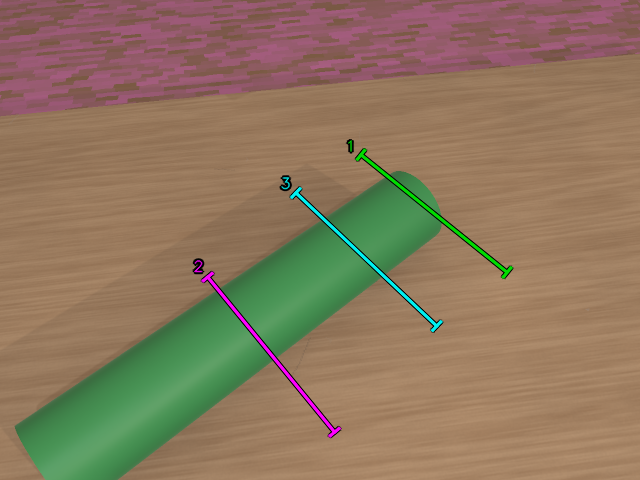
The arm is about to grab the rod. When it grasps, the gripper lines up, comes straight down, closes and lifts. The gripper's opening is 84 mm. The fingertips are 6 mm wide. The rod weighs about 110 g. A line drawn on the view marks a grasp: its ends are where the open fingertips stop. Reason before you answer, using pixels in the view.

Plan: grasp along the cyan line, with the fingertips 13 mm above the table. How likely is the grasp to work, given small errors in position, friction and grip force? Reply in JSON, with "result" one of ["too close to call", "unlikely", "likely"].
Open fingertips: (295, 192) and (436, 326)
Way in: clear.
The fingers overlap it by 18 mm from their tips.
Width at the pads: 30 mm
Once gripped, the pads press on it head-on.
Weight: about 110 g
Center of mass: (257, 316), 48 mm horizontally from the middle of where it's gripped
The pads can hold that.
Answer: {"result": "likely"}
